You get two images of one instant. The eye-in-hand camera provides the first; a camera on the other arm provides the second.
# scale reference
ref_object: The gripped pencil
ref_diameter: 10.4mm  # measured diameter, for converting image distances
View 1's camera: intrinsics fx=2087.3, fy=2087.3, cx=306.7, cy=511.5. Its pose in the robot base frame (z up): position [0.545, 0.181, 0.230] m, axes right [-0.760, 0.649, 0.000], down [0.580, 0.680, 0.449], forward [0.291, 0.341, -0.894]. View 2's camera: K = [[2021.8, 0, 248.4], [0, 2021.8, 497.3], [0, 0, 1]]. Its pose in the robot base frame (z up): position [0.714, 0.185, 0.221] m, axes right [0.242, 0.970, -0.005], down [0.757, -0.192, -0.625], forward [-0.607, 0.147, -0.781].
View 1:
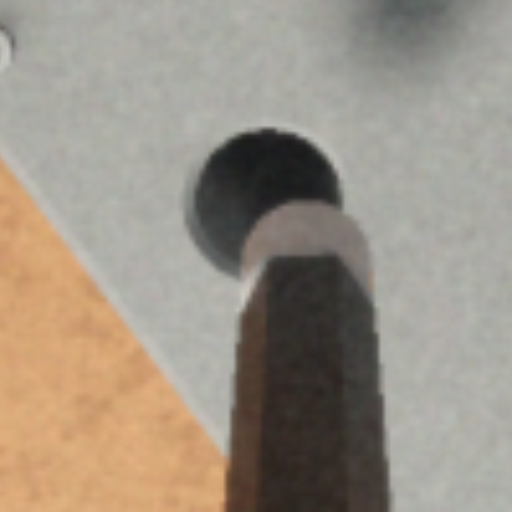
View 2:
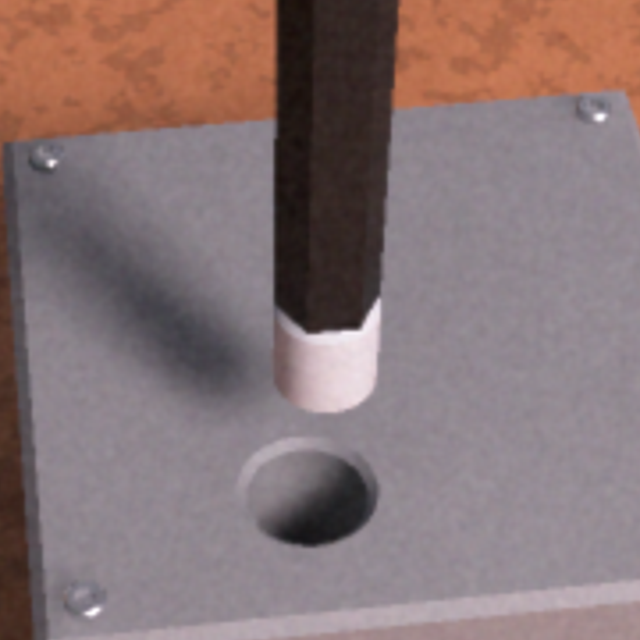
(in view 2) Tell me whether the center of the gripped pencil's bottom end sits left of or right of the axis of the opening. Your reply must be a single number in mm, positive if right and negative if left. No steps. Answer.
+1.4
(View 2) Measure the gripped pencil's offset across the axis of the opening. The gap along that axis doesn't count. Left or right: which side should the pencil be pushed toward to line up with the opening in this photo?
left
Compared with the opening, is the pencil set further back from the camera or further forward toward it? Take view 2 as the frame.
Further back
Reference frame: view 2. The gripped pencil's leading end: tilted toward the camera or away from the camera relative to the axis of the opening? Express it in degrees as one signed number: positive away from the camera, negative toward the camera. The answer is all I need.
0
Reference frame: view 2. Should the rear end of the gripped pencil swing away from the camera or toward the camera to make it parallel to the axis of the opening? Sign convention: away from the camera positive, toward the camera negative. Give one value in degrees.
0
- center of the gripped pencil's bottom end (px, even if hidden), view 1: [307, 258]
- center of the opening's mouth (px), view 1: [268, 204]
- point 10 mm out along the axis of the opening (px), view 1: [266, 242]
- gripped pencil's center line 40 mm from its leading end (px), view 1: [307, 470]
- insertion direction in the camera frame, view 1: [0.00, -0.45, 0.89]
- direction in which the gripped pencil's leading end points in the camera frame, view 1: [0.00, -0.45, 0.89]
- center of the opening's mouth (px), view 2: [307, 490]
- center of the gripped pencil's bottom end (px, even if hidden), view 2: [324, 380]
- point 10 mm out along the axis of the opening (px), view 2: [309, 428]
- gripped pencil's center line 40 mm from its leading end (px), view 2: [335, 68]
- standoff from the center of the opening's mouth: 14.0 mm
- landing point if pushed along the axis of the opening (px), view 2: [321, 468]
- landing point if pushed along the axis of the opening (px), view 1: [307, 204]
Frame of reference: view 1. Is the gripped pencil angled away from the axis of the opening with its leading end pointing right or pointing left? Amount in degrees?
0 degrees
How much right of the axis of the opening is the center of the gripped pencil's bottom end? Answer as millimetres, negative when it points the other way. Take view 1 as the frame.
+3.4
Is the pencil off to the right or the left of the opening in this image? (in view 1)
The right
